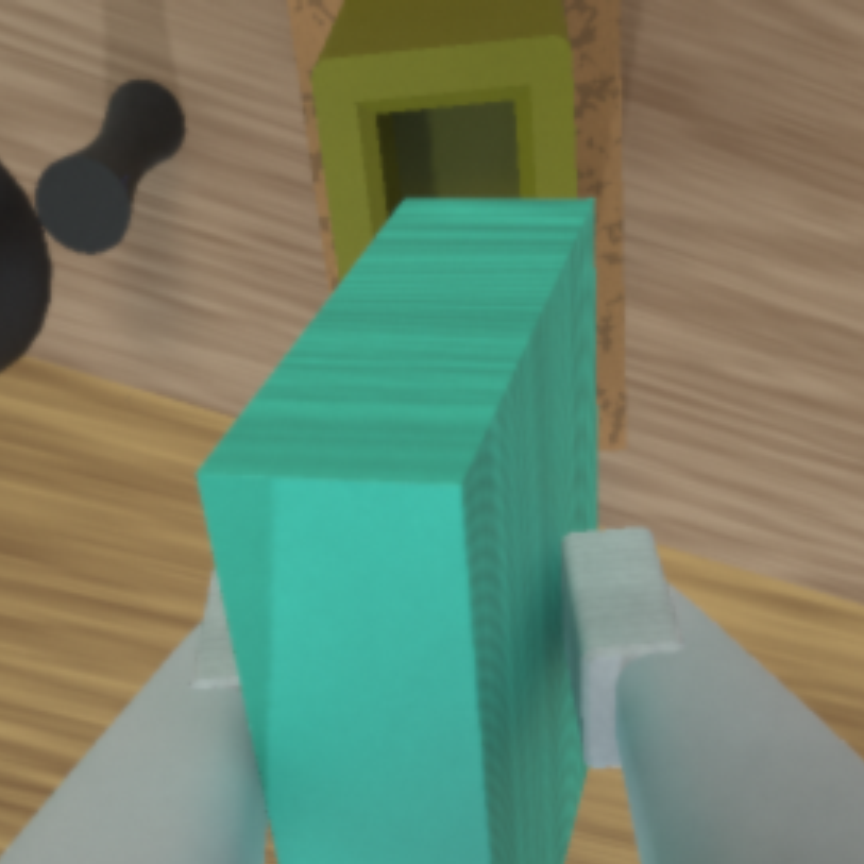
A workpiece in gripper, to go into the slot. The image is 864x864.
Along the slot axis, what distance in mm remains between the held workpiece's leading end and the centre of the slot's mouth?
59.9 mm
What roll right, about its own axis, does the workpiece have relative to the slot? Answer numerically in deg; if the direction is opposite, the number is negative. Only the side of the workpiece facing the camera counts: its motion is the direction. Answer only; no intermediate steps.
1
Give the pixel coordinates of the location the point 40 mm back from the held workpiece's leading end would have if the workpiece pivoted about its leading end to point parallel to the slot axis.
(517, 739)
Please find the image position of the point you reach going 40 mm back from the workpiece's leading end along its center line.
(407, 746)
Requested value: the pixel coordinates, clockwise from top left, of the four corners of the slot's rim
(374, 117), (515, 103), (538, 511), (421, 520)
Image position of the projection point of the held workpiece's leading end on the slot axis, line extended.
(451, 559)
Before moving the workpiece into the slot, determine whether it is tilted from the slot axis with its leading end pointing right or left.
right
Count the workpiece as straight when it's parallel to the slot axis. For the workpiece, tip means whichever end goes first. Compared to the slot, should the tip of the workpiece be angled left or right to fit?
Left.
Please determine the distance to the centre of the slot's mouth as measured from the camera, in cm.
19.6 cm
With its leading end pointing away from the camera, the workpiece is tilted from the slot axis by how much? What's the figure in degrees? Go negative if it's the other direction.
-2
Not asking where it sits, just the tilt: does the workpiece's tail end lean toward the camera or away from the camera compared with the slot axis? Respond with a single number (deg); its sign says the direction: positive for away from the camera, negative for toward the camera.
2
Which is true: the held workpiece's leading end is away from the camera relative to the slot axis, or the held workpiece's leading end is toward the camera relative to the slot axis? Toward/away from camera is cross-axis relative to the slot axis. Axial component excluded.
toward
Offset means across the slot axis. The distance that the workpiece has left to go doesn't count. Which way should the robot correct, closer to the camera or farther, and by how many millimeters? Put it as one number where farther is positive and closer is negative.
+7.9 mm
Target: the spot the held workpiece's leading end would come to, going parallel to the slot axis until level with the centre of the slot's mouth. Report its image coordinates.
(509, 272)
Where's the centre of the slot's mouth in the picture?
(463, 331)
